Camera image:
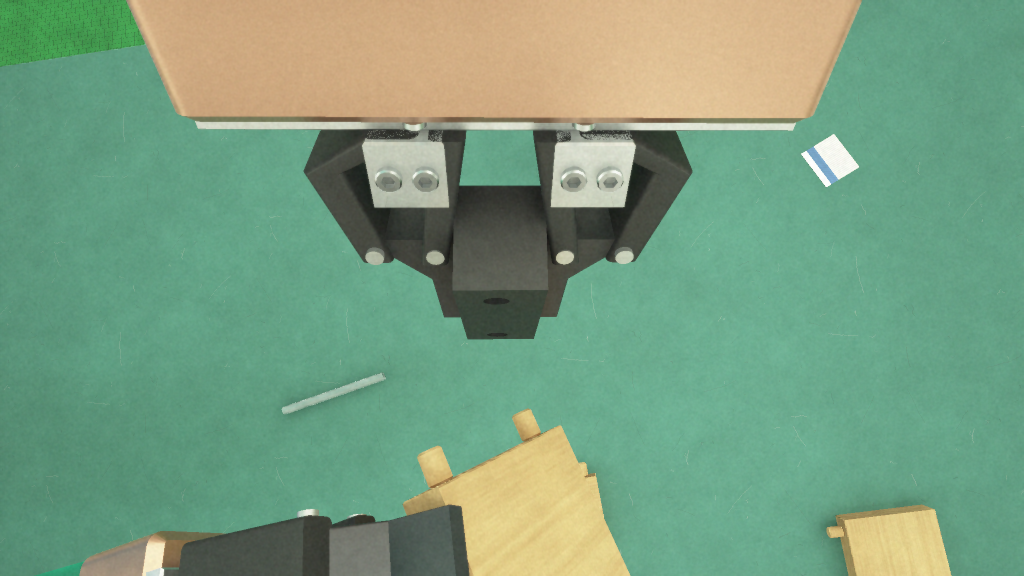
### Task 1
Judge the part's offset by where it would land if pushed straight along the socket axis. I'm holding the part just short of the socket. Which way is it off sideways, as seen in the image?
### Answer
Left.
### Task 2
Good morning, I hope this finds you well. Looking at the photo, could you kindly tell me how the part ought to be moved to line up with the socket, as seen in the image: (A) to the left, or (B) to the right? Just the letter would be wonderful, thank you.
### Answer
B
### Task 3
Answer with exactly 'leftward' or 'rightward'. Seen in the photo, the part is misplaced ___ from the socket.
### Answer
leftward
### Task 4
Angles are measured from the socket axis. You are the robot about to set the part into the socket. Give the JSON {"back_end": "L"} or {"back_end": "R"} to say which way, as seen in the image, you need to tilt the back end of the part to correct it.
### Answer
{"back_end": "L"}
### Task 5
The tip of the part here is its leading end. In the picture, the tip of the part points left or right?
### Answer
left
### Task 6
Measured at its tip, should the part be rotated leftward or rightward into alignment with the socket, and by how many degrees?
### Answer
Rightward, 24°
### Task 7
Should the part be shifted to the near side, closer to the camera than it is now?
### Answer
Yes
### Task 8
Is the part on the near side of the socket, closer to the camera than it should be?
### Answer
No
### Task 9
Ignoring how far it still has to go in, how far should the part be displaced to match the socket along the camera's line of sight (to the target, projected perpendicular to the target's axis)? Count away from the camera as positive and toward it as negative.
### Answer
-4.2 mm
